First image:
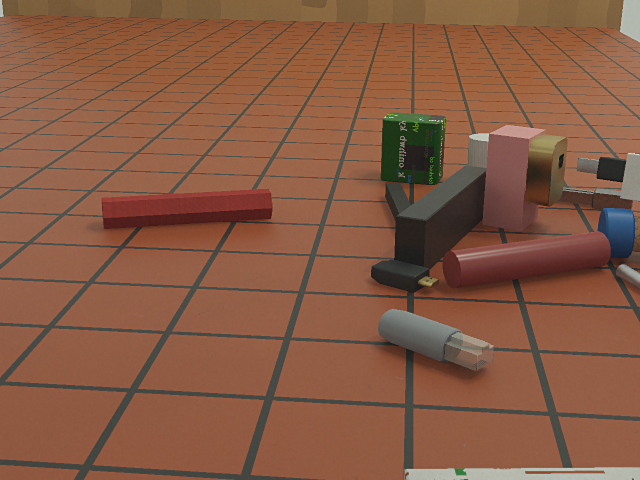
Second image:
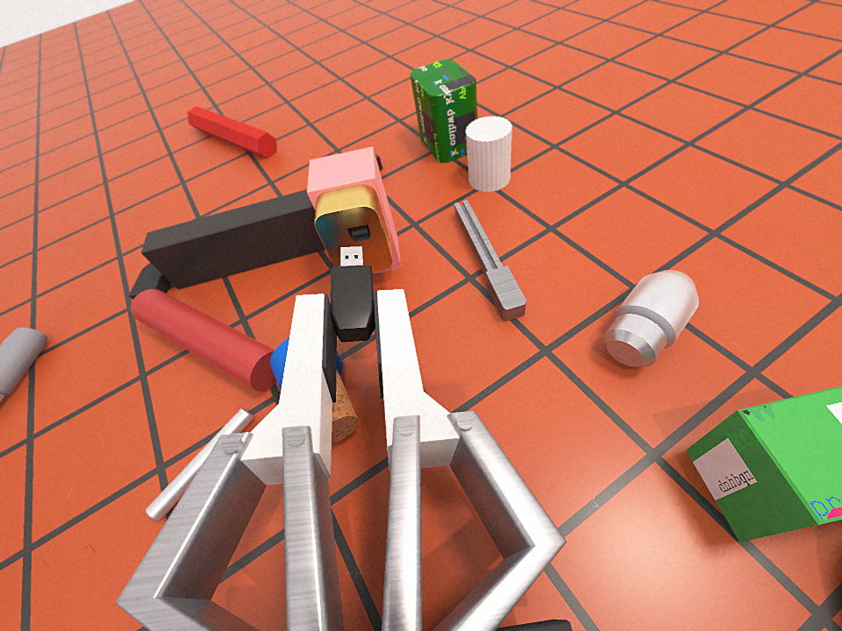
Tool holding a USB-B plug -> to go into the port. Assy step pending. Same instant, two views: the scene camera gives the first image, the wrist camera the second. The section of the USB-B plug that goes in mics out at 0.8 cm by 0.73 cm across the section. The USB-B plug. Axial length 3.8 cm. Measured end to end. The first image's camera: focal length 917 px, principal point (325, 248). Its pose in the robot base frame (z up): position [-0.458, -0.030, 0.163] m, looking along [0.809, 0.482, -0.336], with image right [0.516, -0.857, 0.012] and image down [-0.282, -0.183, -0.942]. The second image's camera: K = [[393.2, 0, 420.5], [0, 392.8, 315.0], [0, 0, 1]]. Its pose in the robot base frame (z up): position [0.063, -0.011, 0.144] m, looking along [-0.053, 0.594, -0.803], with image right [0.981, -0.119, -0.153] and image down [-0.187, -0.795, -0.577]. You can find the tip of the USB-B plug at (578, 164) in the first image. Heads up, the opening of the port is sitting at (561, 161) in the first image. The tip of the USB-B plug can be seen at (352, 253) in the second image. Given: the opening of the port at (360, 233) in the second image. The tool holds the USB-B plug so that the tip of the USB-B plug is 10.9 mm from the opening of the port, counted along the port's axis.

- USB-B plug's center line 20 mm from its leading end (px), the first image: (615, 169)
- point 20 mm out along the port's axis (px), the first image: (596, 166)
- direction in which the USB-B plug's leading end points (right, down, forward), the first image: [-0.86, -0.18, 0.48]
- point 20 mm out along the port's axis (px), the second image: (361, 269)
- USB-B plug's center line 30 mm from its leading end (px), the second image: (353, 314)
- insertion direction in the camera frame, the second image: [-0.12, -0.80, 0.59]
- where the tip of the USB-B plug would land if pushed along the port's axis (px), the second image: (351, 234)
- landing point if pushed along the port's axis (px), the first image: (559, 161)
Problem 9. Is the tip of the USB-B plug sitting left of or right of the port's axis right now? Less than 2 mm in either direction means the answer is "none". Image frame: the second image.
left
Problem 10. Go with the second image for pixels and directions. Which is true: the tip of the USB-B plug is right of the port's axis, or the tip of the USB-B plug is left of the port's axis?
left
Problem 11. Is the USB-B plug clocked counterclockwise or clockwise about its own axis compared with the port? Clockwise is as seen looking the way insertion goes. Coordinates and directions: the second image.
clockwise
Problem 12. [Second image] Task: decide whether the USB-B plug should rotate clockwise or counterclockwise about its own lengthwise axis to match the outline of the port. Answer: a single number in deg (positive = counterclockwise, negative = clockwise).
+12
